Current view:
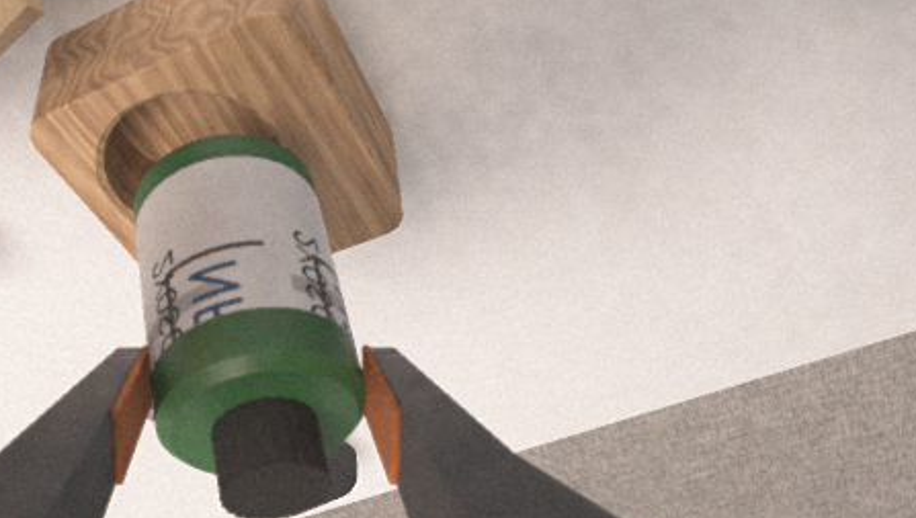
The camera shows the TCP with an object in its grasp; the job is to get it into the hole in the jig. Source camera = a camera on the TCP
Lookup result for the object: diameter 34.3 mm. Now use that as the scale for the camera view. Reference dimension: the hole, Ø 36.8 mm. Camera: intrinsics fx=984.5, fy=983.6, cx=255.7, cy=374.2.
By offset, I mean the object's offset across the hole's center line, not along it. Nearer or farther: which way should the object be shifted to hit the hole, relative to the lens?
Farther
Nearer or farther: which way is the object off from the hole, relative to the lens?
Nearer
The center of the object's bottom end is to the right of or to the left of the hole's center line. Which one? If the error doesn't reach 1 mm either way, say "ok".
right
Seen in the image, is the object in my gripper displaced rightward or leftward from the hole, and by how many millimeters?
Rightward, 6.1 mm
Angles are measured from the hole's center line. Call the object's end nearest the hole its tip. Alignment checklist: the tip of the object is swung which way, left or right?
left
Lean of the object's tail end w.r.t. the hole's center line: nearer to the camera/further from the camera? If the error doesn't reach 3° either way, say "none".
none
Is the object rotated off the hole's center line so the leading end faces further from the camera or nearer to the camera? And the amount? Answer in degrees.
0°
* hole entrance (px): [193, 172]
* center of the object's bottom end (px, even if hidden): [223, 198]
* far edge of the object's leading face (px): [220, 254]
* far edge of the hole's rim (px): [191, 236]
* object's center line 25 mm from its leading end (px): [241, 297]
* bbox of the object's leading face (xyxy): [143, 135, 301, 254]
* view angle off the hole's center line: 41°
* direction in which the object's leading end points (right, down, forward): [-0.14, -0.80, 0.59]
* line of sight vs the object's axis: 44°
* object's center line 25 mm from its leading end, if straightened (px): [220, 297]
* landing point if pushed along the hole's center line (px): [224, 149]
